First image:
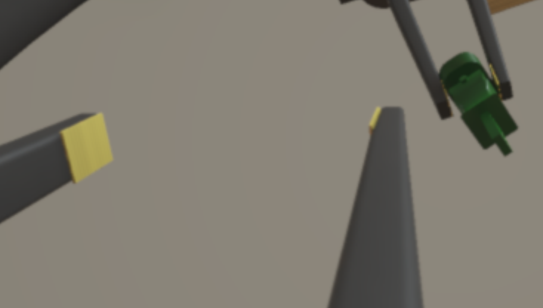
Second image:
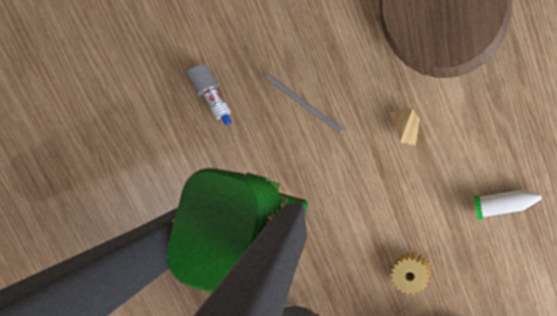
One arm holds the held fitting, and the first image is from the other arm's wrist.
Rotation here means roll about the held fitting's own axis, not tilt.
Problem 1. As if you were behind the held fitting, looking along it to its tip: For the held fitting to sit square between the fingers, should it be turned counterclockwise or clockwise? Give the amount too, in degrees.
16.6° counterclockwise
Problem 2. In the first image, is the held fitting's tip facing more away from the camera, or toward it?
toward
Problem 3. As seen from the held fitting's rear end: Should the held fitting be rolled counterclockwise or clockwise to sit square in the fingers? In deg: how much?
16.6° counterclockwise
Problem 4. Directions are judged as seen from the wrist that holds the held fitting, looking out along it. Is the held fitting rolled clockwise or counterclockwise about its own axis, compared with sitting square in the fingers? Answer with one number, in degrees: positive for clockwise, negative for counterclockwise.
16.6
